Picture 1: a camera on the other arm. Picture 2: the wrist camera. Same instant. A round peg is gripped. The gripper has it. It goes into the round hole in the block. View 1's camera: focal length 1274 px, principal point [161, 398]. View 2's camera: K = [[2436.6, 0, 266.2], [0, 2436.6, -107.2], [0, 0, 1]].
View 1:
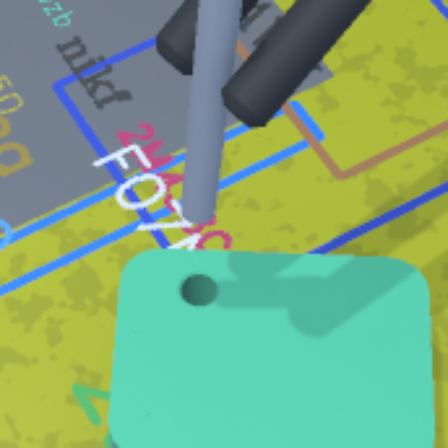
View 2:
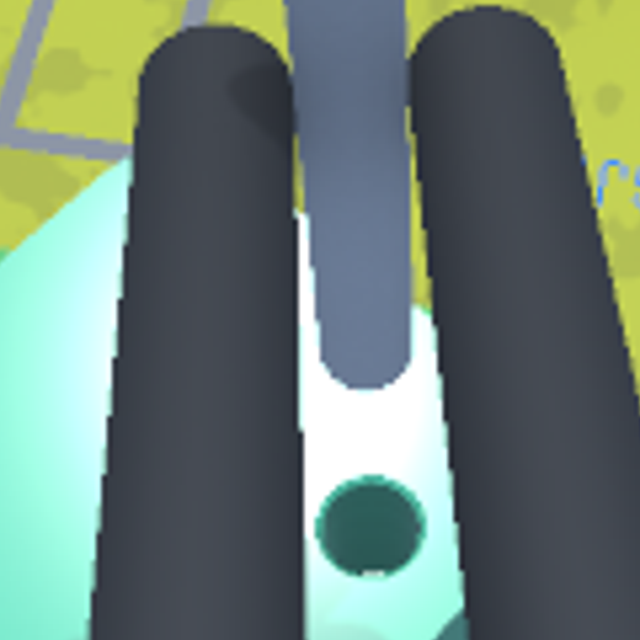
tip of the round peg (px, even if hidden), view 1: [197, 212]
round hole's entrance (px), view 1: [199, 288]
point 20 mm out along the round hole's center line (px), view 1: [200, 238]
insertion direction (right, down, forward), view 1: [0.02, 0.44, 0.90]
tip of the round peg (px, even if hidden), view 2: [366, 350]
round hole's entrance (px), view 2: [370, 526]
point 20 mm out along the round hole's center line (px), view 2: [362, 412]
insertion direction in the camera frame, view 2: [0.06, 0.63, 0.77]
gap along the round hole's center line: 28.9 mm
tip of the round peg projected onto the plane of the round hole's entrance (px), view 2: [378, 523]
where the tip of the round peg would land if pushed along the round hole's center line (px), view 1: [196, 287]
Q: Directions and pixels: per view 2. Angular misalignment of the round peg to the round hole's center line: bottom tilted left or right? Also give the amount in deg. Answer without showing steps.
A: 0°
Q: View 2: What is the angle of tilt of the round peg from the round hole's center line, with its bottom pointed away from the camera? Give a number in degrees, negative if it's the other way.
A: +5
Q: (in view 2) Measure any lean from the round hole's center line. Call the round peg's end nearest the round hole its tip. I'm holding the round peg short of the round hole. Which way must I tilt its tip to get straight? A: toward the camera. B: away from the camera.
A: A
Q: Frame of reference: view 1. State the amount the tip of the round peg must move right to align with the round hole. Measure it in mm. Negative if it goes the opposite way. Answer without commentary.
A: +0.6
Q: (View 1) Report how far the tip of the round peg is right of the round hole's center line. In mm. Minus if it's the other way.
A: -0.6
